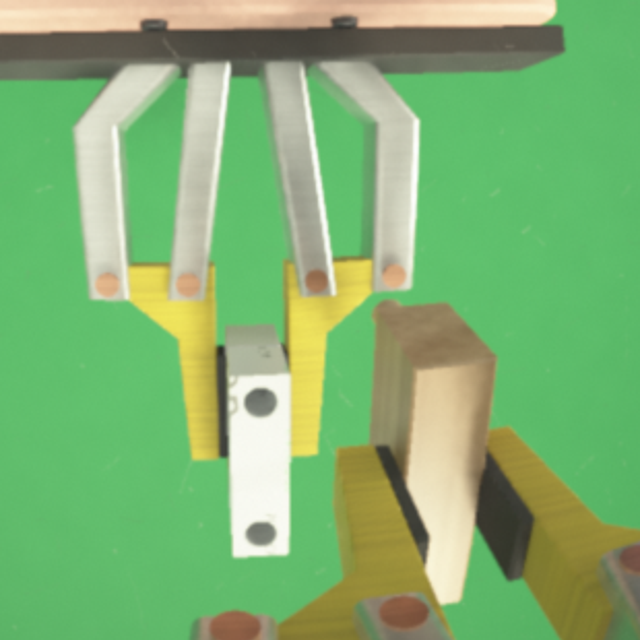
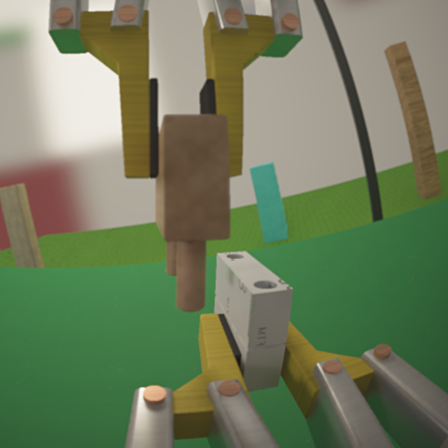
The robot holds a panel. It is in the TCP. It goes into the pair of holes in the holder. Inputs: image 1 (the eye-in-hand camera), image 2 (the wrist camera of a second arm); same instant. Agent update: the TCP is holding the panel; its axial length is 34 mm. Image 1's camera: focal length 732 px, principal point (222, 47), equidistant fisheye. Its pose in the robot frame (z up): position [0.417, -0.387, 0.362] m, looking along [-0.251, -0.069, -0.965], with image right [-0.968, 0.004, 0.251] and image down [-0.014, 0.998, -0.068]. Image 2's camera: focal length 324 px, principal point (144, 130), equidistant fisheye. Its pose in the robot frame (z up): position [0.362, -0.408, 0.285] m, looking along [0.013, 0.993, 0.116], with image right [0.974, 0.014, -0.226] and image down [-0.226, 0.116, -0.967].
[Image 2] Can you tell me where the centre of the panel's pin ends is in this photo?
(182, 288)
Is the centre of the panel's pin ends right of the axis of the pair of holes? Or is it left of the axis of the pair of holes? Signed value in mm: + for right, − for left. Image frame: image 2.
-16.2
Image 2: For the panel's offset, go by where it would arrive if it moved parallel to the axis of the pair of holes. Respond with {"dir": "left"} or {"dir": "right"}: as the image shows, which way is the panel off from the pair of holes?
{"dir": "left"}
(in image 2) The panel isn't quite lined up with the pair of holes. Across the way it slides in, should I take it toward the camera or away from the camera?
away
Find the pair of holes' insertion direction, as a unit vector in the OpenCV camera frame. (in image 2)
[0.00, 0.99, -0.12]
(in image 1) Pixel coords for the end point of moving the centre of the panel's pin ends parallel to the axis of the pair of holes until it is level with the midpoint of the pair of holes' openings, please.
(380, 383)
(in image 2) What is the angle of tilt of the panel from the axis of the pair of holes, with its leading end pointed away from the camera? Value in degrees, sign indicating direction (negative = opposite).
-5
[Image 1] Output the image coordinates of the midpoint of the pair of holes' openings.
(260, 471)
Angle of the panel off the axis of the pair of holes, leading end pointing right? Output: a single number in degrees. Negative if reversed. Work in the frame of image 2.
1
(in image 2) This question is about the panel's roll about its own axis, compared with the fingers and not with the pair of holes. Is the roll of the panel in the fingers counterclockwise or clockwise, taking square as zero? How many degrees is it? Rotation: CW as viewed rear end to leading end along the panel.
0°
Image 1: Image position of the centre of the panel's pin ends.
(382, 386)
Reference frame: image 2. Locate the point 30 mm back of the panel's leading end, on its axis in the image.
(182, 155)
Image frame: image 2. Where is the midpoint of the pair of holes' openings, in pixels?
(248, 268)
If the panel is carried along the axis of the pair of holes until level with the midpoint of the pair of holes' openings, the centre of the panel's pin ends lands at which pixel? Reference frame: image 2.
(181, 294)
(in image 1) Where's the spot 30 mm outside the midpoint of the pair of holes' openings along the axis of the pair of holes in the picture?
(276, 570)
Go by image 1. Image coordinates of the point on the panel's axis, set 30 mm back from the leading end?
(433, 483)
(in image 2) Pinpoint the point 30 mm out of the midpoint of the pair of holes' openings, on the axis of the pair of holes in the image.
(250, 161)
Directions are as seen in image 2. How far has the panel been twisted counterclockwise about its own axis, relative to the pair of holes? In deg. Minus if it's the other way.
0
